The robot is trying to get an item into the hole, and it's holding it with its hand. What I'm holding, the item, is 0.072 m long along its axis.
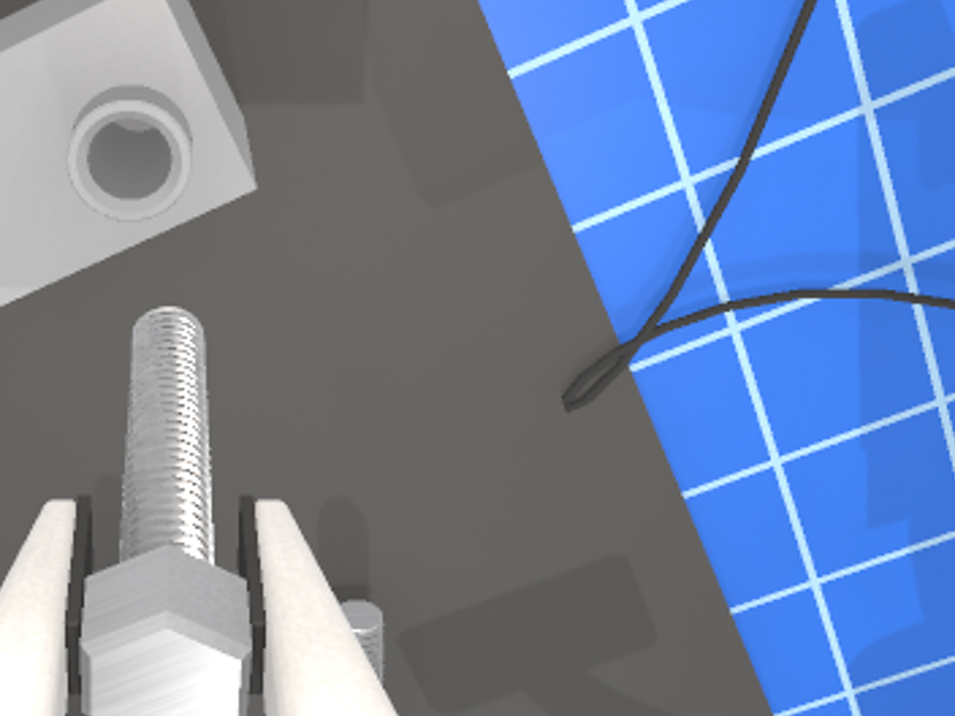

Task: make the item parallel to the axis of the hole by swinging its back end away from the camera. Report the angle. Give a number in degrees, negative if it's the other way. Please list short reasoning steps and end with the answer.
Leading end at (168,335)
50 mm back along its center line: (166,550)
If it were straight, that would be at (164,508)
The difference has a component of 43.6 px farther from the camera
At about 6.75 px/mm, that's 43.6 / 6.75 = 6.5 mm
Its back end leans asin(6.5 / 50) = 7° that way, so its leading end points closer to the camera
So: -7

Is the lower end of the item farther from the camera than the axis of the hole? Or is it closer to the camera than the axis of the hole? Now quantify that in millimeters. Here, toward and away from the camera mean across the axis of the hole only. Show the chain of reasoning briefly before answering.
Leading end at (168,335), hole at (129,162)
Gap along the axis ≈ 4.5 mm
Pushed straight in, it lands at (168,324)
Its miss has a component of 158.1 px farther from the camera
Scale that way ≈ 5.81 px/mm
Offset = 158.1 / 5.81 = 27.2 mm
So: 27.2 mm farther
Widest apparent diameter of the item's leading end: 71 px
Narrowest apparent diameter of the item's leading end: 59 px
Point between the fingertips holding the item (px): (165,527)
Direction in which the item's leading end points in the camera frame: [0.01, -0.51, 0.86]
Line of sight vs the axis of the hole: 17°
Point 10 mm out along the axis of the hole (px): (126,182)
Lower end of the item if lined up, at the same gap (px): (127,171)
